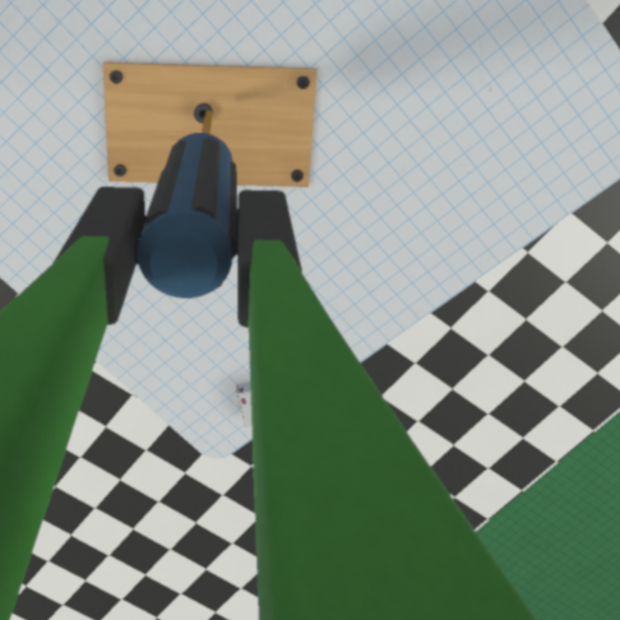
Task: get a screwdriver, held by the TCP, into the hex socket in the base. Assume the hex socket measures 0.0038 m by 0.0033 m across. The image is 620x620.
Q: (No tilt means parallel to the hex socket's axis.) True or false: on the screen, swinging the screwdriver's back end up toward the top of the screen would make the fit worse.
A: False
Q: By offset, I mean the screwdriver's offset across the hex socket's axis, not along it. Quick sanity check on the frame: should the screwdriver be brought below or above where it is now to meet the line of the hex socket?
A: Below
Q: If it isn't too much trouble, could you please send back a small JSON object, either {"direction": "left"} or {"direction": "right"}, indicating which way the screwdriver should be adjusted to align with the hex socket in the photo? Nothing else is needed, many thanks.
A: {"direction": "left"}
